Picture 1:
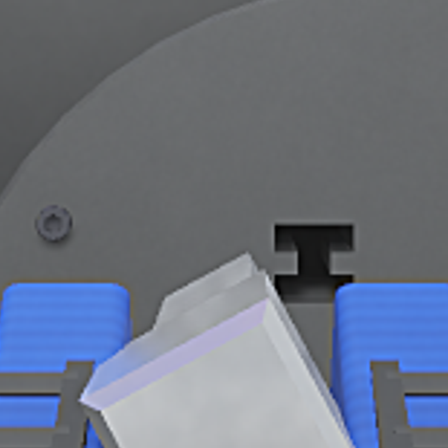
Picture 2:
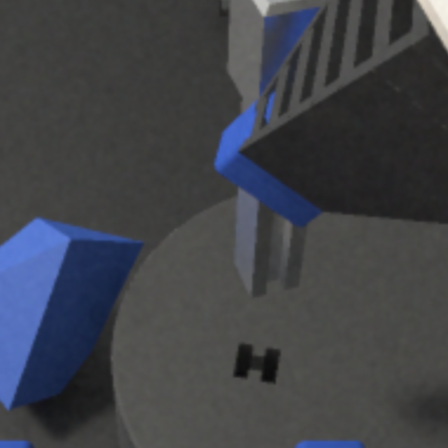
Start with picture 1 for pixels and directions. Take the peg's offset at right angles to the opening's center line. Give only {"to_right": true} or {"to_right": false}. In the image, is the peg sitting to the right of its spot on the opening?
{"to_right": false}
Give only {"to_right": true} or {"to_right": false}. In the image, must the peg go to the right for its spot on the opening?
{"to_right": true}
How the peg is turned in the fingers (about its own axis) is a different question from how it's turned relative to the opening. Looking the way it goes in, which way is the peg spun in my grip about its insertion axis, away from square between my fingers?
Counterclockwise
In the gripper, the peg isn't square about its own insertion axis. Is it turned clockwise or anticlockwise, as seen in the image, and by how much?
anticlockwise, 28°
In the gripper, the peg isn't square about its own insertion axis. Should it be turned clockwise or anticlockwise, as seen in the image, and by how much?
clockwise, 28°
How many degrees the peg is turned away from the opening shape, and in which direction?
28° counterclockwise
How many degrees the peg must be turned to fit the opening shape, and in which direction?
28° clockwise
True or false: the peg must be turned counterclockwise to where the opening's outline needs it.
False
